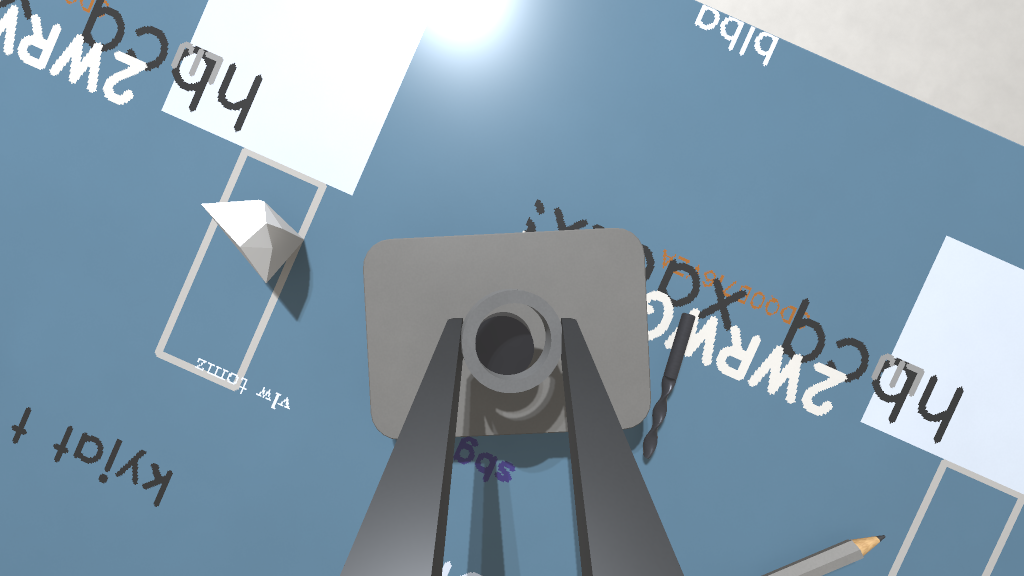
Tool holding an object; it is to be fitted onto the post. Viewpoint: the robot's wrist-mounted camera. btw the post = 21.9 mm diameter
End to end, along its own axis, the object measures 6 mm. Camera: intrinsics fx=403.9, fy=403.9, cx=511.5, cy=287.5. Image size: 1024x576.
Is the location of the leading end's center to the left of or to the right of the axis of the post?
right
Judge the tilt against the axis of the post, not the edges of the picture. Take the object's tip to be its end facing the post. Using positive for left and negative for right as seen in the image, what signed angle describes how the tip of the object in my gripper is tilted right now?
13°
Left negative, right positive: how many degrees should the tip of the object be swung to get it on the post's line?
13°
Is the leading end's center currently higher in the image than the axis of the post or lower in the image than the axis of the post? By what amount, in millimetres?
4.2 mm higher
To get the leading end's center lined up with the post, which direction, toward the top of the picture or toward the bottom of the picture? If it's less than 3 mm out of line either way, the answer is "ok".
down
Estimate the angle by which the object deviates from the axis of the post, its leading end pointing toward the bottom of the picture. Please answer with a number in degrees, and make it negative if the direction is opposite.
-3
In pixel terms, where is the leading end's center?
(509, 338)
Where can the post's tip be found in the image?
(501, 348)
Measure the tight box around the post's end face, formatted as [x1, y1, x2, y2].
[469, 315, 533, 380]
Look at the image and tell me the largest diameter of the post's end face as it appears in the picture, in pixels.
64
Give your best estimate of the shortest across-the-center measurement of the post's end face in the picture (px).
64
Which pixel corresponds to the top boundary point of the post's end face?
(501, 315)
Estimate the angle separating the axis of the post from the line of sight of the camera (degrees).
9
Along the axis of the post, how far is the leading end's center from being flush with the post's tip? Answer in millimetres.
Unclear when looking along the axis: roughly 0 to 15 mm. A side view would help.
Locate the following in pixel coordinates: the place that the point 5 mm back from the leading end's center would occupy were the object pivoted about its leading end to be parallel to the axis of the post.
(509, 340)
